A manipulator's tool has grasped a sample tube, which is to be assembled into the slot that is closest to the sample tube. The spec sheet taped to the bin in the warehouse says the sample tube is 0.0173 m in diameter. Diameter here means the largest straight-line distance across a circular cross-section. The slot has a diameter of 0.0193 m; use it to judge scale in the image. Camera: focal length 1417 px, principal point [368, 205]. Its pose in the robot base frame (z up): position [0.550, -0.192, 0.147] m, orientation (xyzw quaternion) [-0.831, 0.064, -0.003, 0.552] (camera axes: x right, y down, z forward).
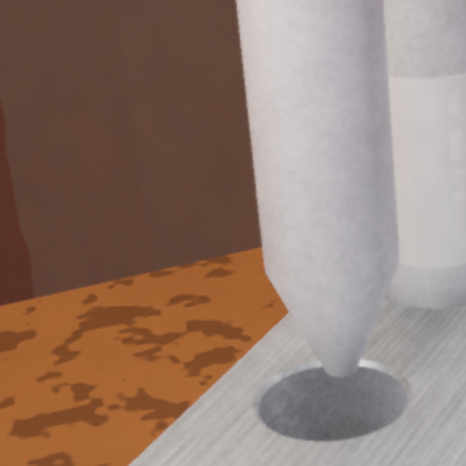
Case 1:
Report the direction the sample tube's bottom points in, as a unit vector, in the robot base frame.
[0.00, 0.00, -1.00]
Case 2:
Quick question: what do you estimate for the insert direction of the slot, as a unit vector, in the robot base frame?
[0.00, 0.00, -1.00]
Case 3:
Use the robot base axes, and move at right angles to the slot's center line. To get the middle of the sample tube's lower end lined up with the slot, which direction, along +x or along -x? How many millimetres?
-x, 1.7 mm
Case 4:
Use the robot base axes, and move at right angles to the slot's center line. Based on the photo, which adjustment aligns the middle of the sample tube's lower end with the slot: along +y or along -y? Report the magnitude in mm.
-y, 5.0 mm
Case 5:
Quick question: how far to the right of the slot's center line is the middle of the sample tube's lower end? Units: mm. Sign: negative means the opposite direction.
1.4
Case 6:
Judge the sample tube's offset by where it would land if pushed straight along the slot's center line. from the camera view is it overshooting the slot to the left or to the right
to the right
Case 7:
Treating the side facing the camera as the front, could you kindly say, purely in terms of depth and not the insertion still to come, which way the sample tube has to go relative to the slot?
Toward the front
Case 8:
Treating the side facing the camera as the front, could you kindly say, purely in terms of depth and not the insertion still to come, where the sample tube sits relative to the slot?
Behind it
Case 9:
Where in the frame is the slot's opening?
[332, 397]
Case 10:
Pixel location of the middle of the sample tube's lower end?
[341, 368]
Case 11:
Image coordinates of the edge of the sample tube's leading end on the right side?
[357, 366]
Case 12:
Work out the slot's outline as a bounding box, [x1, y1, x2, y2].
[258, 360, 407, 438]
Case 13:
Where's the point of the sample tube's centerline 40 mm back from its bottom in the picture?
[316, 78]
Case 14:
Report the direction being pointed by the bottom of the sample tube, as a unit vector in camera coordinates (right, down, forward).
[0.07, 0.92, 0.39]
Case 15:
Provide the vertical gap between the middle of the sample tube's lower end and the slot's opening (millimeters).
1.3 mm
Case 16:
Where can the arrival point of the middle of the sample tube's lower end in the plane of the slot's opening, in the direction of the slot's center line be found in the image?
[341, 377]
